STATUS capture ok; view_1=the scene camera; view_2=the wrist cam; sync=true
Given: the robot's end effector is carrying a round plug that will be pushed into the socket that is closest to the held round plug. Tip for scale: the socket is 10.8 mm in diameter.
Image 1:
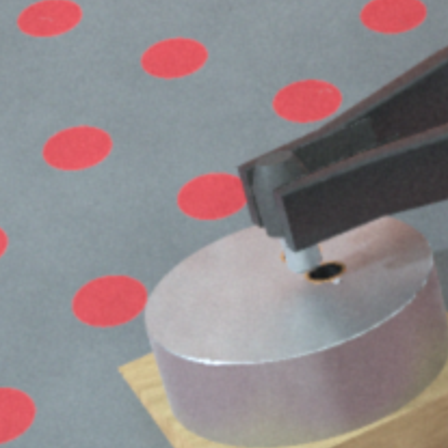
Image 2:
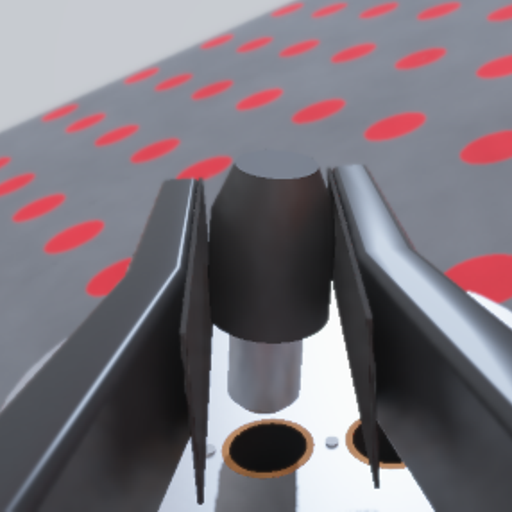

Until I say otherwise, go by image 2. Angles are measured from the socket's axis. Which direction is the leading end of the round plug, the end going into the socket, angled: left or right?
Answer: left
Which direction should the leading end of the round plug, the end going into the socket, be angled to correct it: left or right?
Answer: right
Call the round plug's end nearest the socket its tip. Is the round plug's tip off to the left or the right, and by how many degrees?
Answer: The left, 7°
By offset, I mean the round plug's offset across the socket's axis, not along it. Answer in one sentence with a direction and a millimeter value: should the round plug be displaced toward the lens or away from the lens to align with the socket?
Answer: It should be displaced 5.5 mm toward the lens.
